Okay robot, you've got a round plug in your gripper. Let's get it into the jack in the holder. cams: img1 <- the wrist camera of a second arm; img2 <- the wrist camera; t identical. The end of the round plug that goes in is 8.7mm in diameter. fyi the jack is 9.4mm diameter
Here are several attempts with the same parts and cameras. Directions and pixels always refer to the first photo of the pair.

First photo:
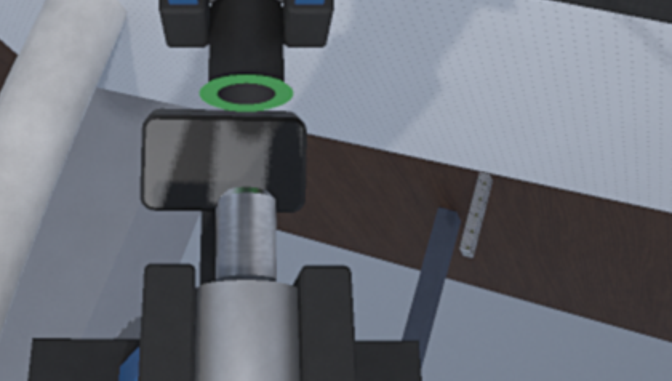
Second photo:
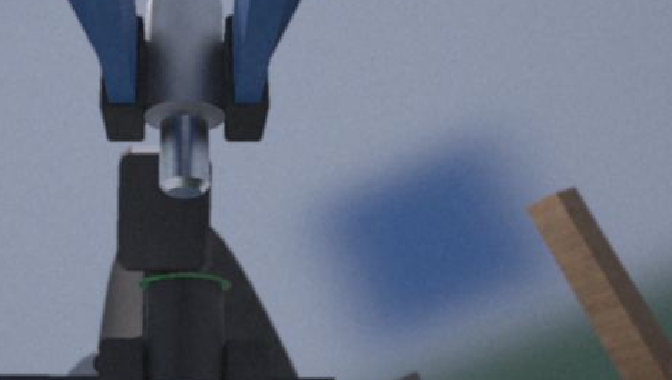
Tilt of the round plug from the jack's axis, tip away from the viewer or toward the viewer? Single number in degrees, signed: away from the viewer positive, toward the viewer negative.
0
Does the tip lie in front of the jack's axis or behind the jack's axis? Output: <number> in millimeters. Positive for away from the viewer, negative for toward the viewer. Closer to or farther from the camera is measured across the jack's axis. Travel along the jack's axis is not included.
0
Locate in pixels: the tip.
(246,192)

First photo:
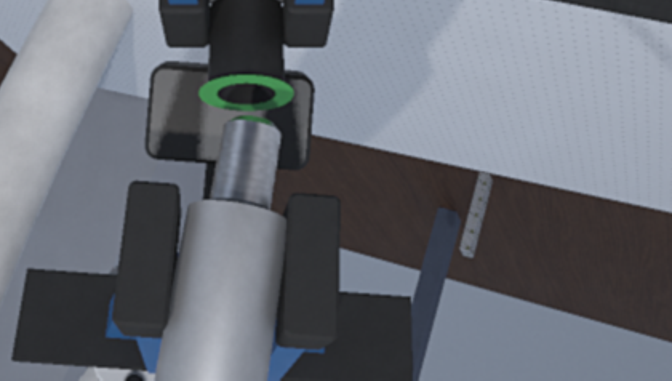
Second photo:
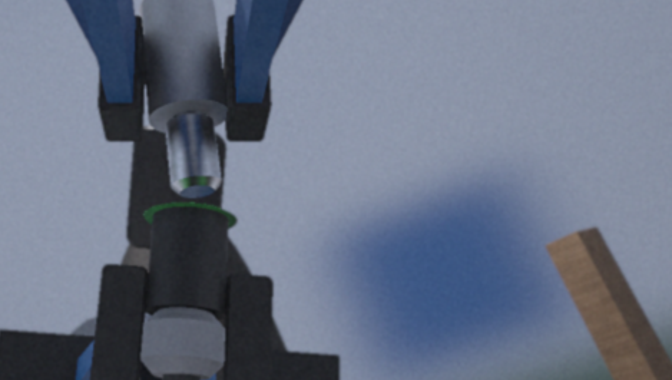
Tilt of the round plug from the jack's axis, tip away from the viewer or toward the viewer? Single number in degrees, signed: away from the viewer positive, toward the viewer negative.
-1
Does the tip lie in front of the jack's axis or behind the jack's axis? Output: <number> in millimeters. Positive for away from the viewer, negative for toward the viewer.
-5
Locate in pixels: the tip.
(253,122)

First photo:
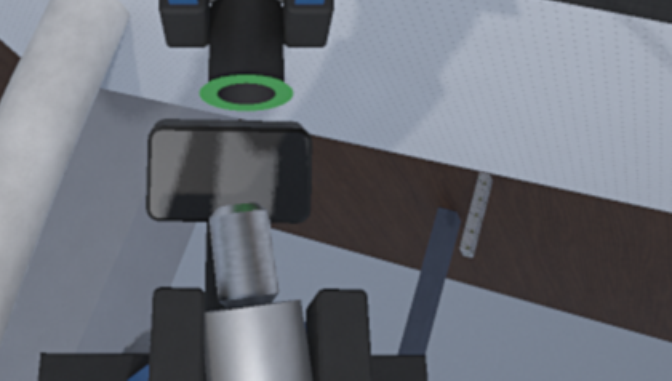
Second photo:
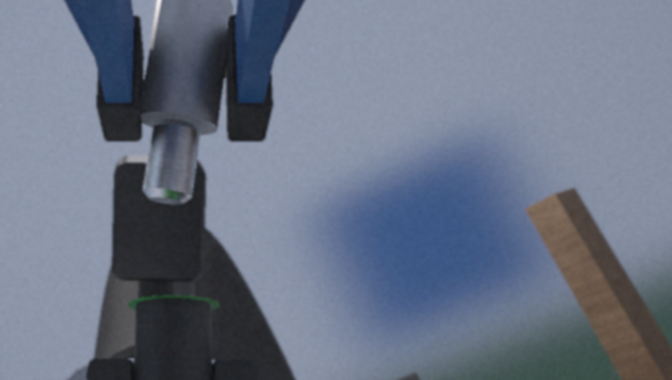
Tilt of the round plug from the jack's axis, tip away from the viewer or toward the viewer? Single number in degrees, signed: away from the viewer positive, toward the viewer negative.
-10
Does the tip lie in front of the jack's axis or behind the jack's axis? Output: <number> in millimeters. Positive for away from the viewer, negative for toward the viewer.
-1
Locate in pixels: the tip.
(237,206)
